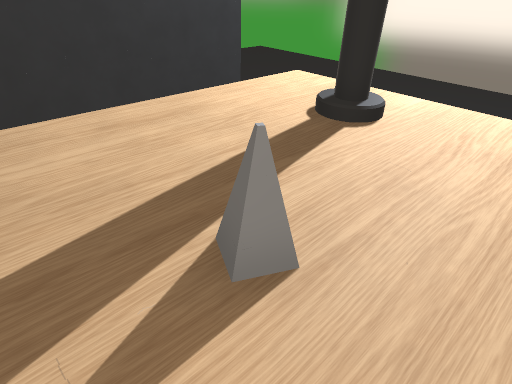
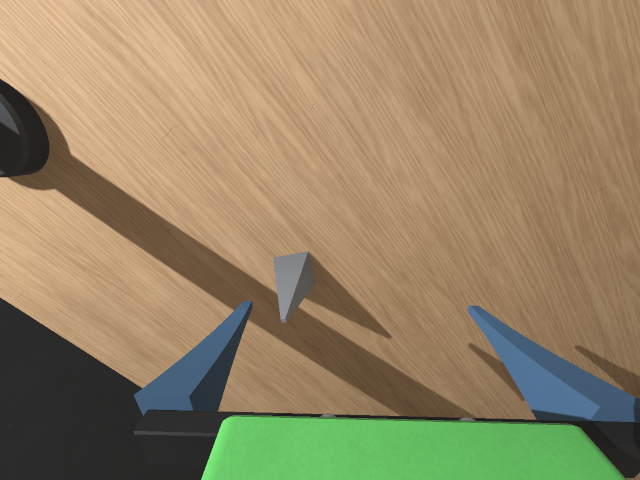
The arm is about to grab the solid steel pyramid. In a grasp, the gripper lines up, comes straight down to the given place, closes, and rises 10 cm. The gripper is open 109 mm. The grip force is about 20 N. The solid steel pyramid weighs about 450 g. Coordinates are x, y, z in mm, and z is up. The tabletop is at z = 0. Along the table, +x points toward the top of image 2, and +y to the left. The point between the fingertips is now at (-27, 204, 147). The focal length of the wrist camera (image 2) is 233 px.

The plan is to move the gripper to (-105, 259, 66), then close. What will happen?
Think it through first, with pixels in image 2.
Open fingertips: (229, 314) and (342, 317)
Their height above the table: 66 mm
Way in: clear.
Between the pads: nothing. They close 3 mm to the side of it.
Answer: The fingers miss it, and close on air.

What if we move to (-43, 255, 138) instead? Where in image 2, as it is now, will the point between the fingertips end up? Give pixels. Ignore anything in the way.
(267, 316)

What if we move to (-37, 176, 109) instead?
(392, 281)

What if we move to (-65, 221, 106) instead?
(326, 310)

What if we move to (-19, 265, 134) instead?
(247, 277)
